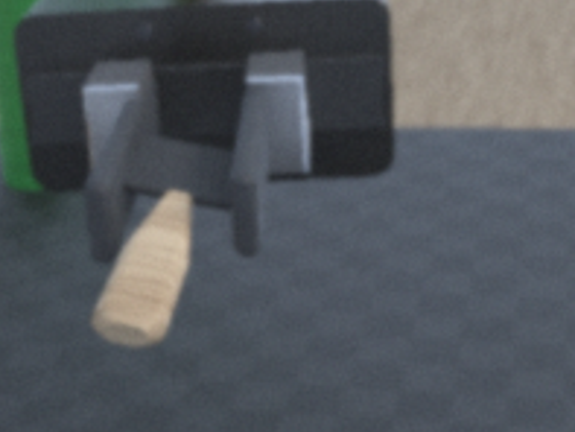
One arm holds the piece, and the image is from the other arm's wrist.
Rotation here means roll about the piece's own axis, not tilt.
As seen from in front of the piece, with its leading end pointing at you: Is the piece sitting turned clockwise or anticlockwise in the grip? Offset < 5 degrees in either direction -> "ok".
clockwise
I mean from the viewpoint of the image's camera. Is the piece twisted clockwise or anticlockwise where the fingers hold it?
clockwise
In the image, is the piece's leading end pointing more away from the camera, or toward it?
toward
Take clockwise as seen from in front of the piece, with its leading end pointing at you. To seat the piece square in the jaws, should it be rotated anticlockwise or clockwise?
anticlockwise
